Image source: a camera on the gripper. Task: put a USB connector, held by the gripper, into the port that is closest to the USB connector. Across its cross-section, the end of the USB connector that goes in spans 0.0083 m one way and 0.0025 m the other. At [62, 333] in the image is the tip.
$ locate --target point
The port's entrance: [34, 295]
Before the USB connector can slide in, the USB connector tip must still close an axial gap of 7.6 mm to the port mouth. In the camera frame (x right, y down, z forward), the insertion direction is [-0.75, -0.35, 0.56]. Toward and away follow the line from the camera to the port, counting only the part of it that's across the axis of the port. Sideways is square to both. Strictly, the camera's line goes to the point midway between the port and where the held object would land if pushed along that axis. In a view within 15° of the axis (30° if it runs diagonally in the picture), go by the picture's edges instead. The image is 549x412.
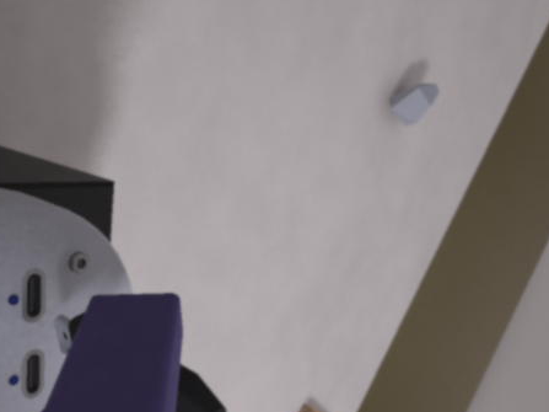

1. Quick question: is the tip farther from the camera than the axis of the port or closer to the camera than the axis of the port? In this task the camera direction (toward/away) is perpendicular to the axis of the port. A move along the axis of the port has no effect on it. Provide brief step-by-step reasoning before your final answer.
Tip at [62, 333], port at [34, 295]
Gap along the axis ≈ 7.6 mm
Pushed straight in, it lands at [38, 319]
Its miss has a component of 16.9 px farther from the camera
Scale that way ≈ 4.38 px/mm
Offset = 16.9 / 4.38 = 3.9 mm
So: farther

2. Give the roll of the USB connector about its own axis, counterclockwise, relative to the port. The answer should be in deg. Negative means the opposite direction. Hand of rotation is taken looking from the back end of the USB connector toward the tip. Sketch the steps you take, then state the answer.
Across its tip, its midline runs from [56, 337] to [68, 330]
Matched to the port, that would run from [56, 335] to [68, 332]
So it's rolled about 16° counterclockwise
So: 16

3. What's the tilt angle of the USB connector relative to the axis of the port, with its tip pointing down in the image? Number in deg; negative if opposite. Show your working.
Tip at [62, 333]
30 mm back along its center line: [175, 407]
If it were straight, that would be at [178, 402]
The difference has a component of 5.5 px down in the image
At about 6.63 px/mm, that's 5.5 / 6.63 = 0.8 mm
Its back end leans asin(0.8 / 30) = 2° that way, so its tip points up in the image
So: -2

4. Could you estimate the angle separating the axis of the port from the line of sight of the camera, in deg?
38

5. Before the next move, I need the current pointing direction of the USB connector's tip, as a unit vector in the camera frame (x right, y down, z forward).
[-0.74, -0.37, 0.56]

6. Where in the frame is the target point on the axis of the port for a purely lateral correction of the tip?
[58, 309]
